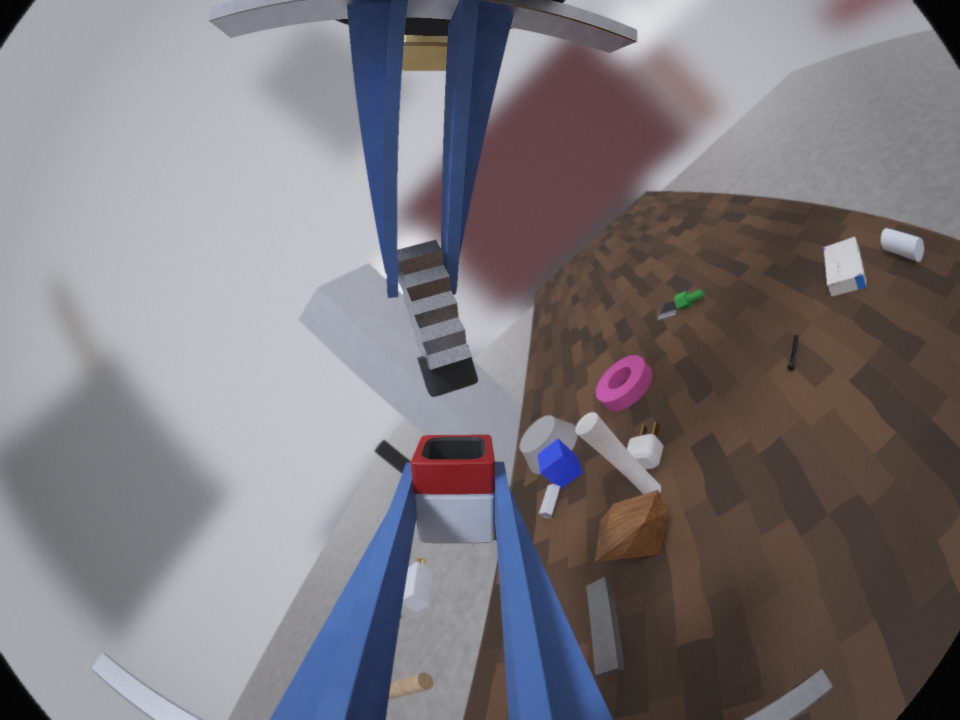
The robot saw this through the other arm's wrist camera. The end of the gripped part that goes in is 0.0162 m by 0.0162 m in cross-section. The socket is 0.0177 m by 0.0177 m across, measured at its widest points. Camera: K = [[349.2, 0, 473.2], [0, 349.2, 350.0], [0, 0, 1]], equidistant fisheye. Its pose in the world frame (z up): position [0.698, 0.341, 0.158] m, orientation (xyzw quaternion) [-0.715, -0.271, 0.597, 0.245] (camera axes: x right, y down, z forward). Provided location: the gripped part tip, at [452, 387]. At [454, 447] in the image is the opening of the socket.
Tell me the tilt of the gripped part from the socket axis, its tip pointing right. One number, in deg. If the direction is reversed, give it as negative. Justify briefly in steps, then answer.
Tip at [452, 387]
30 mm back along its center line: [426, 299]
If it were straight, that would be at [449, 295]
The difference has a component of 23.8 px left
At about 3.09 px/mm, that's 23.8 / 3.09 = 7.7 mm
Its back end leans asin(7.7 / 30) = 15° that way, so its tip points right
Answer: 15
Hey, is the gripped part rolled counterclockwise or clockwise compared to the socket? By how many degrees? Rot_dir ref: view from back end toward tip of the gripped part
counterclockwise, 13°
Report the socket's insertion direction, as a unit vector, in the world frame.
[0.00, -0.71, -0.70]
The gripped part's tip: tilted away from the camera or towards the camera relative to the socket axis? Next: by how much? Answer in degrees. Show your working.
If it were straight, the gripped part would be seen about 78° from end-on
It's seen about 81° from end-on
Its back end leans 81 - 78 = 3° away from the camera, so its tip points towards the camera
Answer: towards, 3°
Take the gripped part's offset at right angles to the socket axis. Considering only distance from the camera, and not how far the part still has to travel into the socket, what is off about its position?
It is too far from the camera
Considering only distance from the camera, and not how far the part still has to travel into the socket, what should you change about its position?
Move it closer to the camera
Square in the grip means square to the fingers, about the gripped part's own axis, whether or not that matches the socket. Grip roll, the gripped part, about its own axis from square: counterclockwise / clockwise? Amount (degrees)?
0°
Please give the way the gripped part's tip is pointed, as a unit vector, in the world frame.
[0.05, -0.51, -0.86]
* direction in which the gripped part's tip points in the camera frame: [0.28, 0.96, 0.08]
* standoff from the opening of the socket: 17.9 mm
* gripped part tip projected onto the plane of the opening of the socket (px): [454, 438]
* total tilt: 15°
